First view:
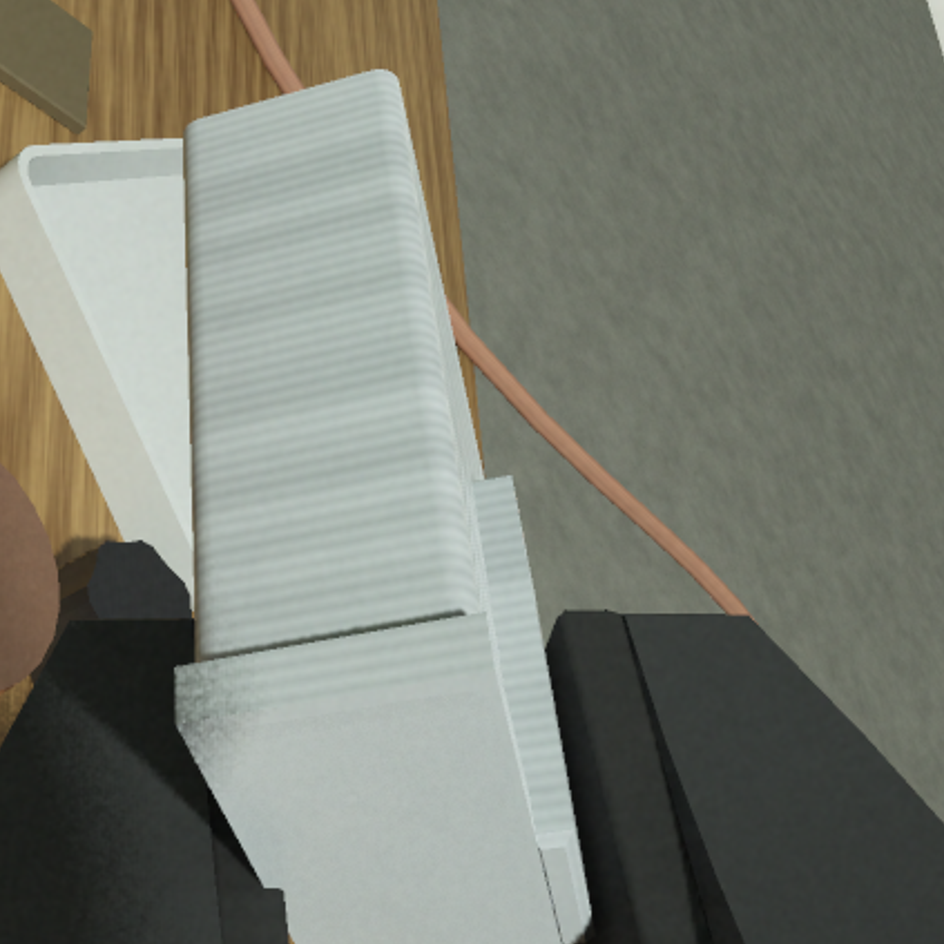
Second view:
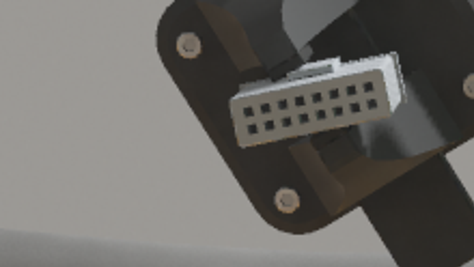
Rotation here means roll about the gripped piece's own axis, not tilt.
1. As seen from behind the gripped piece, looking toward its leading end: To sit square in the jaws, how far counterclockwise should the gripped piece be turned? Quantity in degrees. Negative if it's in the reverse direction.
-19
